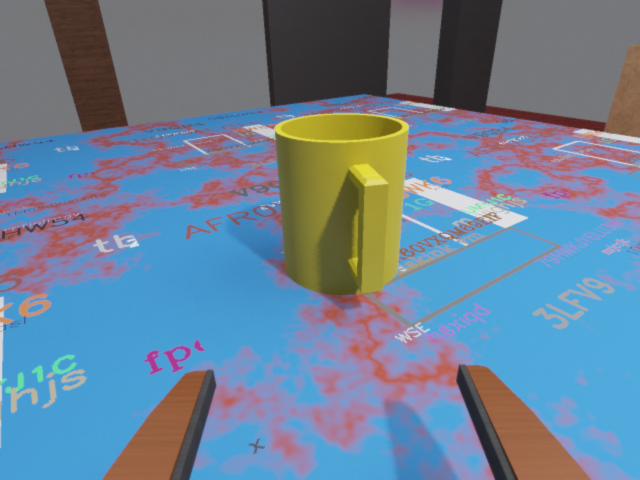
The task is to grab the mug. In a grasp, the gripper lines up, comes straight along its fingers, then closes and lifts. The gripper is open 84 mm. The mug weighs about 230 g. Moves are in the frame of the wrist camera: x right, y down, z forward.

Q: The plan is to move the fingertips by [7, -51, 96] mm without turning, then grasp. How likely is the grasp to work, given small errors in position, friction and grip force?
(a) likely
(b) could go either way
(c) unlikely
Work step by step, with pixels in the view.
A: Open fingertips: [269, 234] and [412, 230]
Their height above the table: 41 mm
Way in: clear.
The fingers overlap it by 31 mm from their tips.
Width at the pads: 11 mm
Once gripped, the pads press on it head-on.
Weight: about 230 g
Center of mass: [343, 212]
The pads can hold that.
Answer: a
